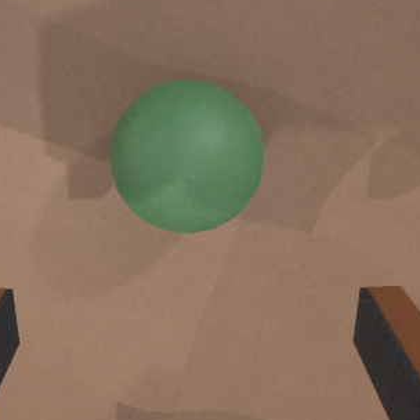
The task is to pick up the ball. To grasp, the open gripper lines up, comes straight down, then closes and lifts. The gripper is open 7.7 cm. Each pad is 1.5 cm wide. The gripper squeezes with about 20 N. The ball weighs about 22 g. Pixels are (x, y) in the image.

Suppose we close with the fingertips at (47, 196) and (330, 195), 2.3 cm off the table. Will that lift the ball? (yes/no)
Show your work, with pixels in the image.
Way in: clear.
The fingers overlap it by 1.8 cm from their tips.
Width at the pads: 3.9 cm
Once gripped, the pads press on it about 15° from head-on.
Weight: about 22 g
Center of mass: (187, 156), 1.0 cm horizontally from the middle of where it's gripped
The pads can hold that.
Answer: yes
